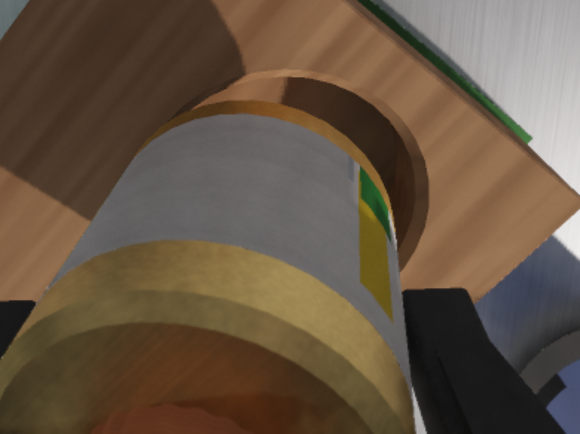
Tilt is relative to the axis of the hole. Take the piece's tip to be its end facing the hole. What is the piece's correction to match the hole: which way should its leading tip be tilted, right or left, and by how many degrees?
Left, 11 degrees
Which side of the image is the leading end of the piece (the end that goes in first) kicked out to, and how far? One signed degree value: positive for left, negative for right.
-11°
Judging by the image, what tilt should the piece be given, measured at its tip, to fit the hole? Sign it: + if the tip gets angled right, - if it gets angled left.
-11°
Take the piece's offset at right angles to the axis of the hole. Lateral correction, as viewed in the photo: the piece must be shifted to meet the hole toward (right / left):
Right
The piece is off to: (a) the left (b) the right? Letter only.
a
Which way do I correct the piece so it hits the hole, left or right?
right
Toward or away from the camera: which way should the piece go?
Away from the camera
